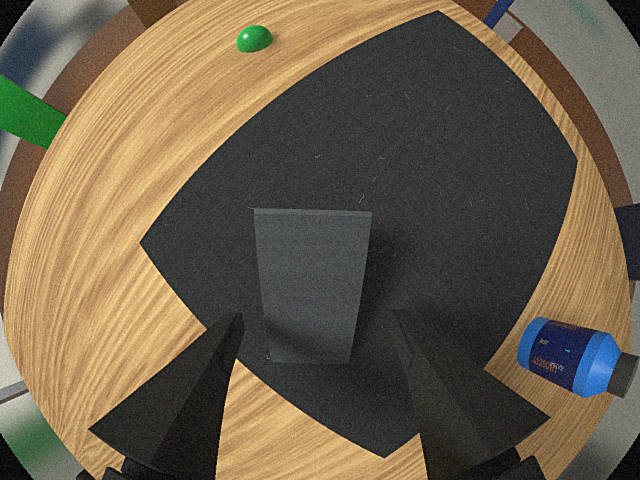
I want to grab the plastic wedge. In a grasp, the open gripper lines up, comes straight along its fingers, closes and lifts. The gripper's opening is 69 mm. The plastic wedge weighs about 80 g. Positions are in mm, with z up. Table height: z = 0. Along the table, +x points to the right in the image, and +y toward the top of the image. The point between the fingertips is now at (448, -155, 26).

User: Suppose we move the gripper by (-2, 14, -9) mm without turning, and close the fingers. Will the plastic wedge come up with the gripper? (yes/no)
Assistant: yes

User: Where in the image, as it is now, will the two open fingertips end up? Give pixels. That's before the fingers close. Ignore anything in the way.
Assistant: (244, 289) and (380, 287)

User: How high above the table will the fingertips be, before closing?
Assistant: 17 mm

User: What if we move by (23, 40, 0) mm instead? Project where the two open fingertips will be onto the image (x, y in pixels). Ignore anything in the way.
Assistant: (291, 236) and (432, 234)

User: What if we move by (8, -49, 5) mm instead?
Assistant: (264, 410) and (398, 404)

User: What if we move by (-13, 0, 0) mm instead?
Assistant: (219, 318) and (362, 318)

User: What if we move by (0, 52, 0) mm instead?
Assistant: (243, 211) and (389, 208)

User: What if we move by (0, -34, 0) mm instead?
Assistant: (249, 380) and (384, 378)
